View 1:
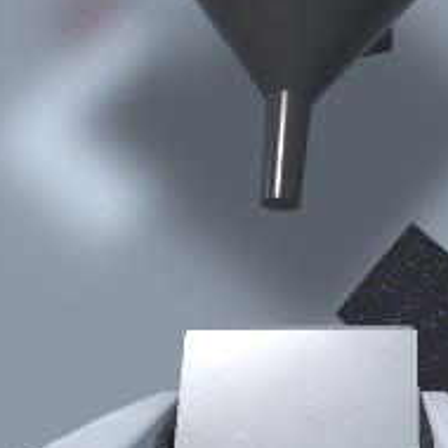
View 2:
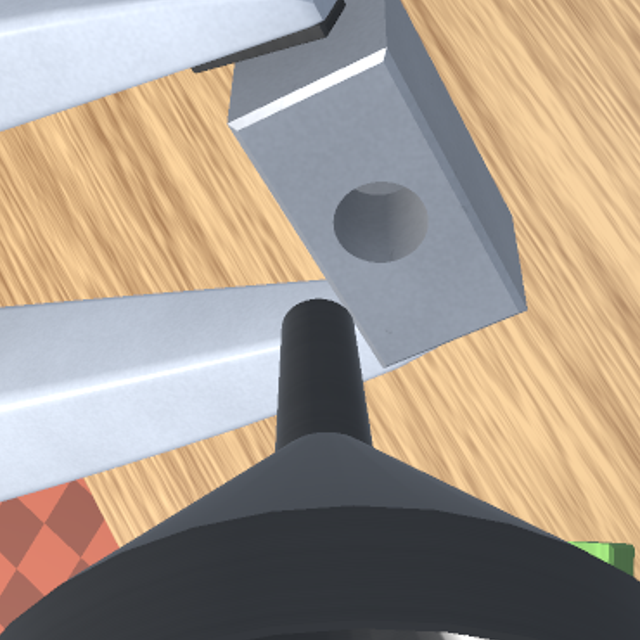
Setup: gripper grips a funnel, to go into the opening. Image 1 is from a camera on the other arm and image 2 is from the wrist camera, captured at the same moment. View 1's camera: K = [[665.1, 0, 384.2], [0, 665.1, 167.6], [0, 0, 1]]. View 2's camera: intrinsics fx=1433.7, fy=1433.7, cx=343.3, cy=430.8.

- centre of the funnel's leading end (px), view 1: [280, 204]
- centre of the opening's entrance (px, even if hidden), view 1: [302, 331]
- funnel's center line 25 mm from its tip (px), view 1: [289, 97]
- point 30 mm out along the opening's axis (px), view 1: [308, 189]
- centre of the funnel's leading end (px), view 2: [318, 328]
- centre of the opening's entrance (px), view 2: [380, 223]
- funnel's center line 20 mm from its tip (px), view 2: [323, 446]
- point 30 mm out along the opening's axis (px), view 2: [386, 370]
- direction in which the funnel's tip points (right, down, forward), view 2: [-0.04, -0.66, 0.75]
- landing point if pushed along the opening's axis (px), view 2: [320, 209]
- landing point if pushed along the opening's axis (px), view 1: [273, 328]
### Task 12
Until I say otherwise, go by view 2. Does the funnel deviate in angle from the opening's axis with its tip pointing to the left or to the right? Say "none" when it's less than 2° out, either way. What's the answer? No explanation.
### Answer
left
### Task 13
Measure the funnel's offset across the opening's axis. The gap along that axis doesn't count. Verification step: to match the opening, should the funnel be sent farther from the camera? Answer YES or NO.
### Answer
YES
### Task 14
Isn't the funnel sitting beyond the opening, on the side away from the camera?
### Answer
No
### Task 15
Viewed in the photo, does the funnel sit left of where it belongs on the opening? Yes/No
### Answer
Yes
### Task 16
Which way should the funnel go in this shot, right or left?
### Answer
It should go right.
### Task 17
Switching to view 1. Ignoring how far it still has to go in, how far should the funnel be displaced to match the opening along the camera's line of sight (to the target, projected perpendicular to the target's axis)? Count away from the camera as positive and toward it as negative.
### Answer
+5.3 mm
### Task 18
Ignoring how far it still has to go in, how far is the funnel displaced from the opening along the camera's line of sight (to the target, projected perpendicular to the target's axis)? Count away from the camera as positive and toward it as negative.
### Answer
-5.3 mm
